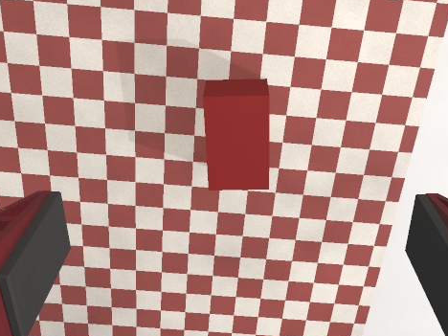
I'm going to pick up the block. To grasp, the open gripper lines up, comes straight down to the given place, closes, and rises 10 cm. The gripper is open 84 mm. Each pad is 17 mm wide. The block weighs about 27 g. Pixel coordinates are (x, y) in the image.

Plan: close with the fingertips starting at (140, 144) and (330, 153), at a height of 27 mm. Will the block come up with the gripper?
No
